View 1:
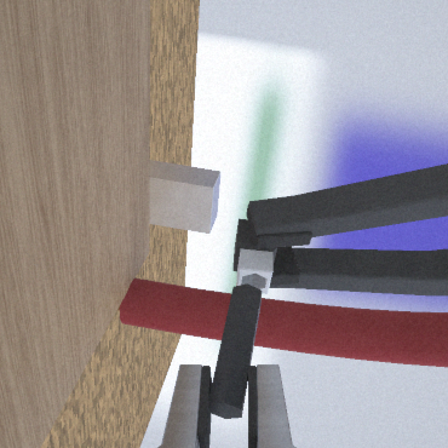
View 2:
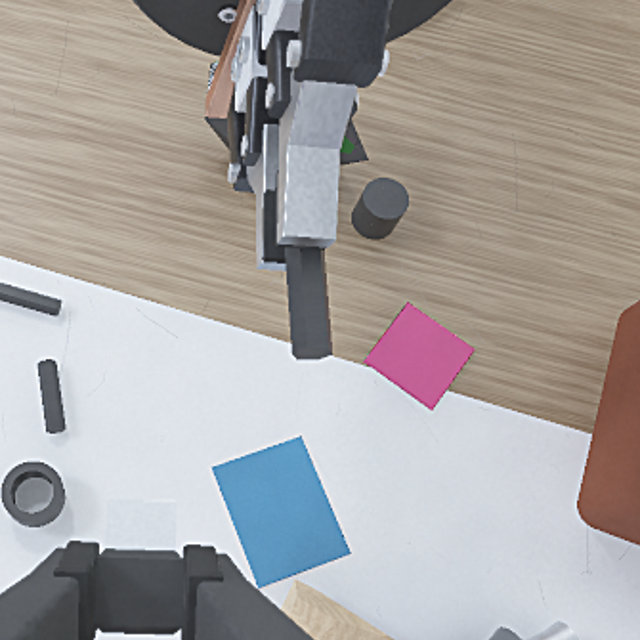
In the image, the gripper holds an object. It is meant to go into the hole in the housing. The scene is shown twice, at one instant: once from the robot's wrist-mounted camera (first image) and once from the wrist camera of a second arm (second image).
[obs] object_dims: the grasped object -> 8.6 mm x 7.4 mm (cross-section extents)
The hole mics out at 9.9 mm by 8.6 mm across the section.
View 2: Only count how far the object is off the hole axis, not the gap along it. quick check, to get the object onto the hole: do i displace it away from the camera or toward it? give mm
toward the camera, 8.0 mm
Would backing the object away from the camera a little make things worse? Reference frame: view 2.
Yes
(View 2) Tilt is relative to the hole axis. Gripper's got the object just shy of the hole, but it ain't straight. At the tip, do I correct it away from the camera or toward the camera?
Away
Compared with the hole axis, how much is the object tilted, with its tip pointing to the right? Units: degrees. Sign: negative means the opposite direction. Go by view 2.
+3
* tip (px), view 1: (247, 293)
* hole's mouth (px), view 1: (253, 282)
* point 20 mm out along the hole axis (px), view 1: (252, 331)
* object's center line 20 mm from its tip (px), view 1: (233, 363)
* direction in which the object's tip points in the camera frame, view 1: [0.15, -0.73, 0.67]
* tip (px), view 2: (312, 354)
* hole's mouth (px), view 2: (142, 500)
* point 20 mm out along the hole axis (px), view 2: (146, 396)
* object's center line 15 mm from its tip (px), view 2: (307, 285)
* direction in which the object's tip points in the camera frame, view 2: [0.02, 0.96, -0.27]
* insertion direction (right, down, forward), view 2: [-0.03, 0.99, -0.15]
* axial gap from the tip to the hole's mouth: 30.5 mm
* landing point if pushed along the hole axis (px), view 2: (312, 506)
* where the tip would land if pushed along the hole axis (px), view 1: (250, 211)
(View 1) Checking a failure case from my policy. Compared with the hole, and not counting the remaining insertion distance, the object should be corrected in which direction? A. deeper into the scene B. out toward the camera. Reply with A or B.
A
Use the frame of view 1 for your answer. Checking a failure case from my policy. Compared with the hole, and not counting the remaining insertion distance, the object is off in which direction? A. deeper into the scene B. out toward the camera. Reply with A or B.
B
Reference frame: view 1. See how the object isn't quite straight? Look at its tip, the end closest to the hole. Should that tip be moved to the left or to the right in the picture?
Left
